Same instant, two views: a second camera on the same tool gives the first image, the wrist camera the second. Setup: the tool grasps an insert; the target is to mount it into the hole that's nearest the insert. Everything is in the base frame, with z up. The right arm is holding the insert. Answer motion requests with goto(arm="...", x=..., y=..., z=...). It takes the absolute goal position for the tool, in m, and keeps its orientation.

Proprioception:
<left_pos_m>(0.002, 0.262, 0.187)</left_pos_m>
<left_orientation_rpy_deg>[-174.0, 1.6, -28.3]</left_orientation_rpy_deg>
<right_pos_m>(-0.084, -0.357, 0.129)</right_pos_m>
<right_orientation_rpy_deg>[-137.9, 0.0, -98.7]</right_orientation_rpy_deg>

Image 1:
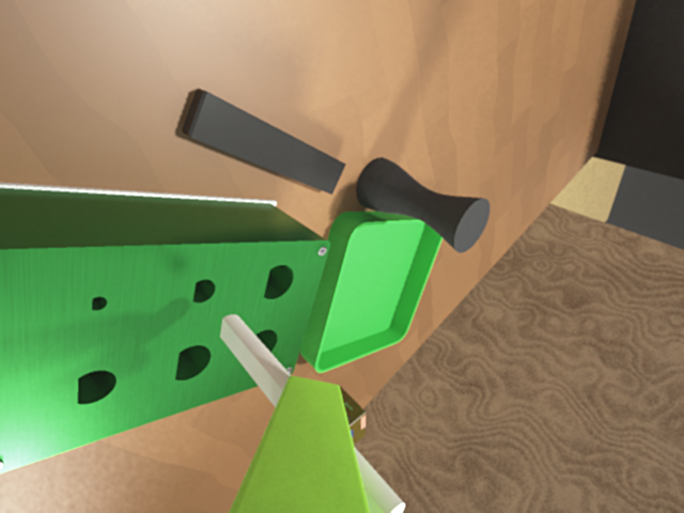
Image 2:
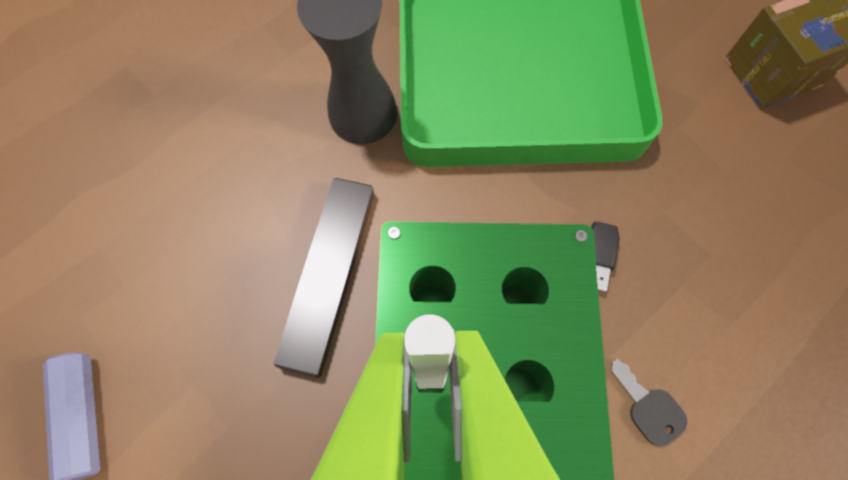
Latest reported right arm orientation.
[-137.9, 0.0, -98.7]
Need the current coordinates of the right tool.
(-0.084, -0.357, 0.129)
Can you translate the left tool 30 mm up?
goto(arm="left", x=0.002, y=0.262, z=0.217)
